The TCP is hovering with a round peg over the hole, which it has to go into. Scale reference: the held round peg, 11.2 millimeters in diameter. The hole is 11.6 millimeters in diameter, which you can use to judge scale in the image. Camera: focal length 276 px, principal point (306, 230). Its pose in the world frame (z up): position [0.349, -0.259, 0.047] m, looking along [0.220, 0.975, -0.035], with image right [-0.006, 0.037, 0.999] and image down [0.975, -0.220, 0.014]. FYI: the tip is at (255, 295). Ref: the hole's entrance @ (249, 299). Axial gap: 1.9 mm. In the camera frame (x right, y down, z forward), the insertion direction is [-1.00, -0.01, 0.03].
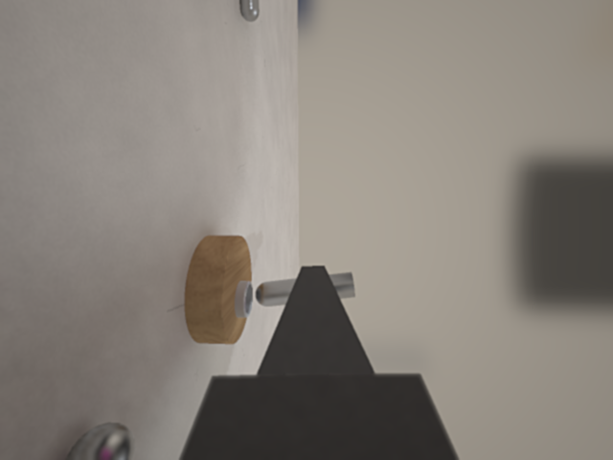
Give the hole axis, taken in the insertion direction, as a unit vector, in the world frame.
[0.00, 0.00, -1.00]

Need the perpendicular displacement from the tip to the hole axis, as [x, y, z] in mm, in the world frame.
[-0.4, -4.5, 0.0]

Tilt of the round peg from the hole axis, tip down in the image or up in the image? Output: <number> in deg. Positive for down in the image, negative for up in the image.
+7

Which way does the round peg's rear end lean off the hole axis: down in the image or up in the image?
Up

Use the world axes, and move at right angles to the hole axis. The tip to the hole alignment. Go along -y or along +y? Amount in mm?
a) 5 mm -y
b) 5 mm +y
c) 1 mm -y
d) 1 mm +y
a

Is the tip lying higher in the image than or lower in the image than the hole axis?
Higher

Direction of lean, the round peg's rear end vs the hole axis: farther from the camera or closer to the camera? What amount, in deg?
3° closer

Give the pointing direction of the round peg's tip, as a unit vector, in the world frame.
[0.14, -0.01, -0.99]

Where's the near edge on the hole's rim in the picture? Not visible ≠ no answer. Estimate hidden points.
(246, 299)

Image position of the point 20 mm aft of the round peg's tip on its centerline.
(299, 290)

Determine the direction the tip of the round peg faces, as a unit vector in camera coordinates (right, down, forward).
[-0.99, 0.12, 0.06]

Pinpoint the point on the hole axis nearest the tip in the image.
(253, 299)

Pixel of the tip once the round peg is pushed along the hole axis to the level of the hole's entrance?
(251, 295)

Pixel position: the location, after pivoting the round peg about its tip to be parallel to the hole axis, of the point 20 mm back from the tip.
(299, 296)
